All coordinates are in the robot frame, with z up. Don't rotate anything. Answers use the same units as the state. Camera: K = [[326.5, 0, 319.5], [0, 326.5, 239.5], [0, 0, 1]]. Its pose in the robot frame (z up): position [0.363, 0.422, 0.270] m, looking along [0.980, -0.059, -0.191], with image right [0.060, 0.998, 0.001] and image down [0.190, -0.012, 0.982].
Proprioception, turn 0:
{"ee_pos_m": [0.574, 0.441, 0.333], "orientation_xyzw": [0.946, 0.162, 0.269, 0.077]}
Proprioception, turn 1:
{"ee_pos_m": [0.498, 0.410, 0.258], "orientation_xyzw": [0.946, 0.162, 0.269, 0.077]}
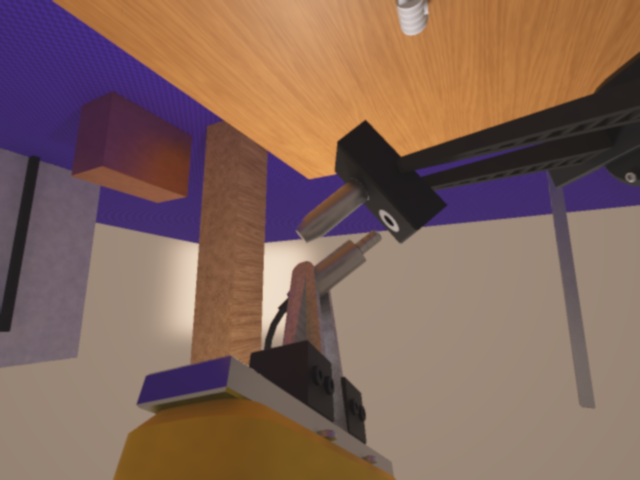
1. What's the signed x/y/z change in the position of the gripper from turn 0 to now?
[-0.076, -0.031, -0.075]

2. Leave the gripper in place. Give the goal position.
[0.498, 0.410, 0.258]

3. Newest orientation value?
[0.946, 0.162, 0.269, 0.077]
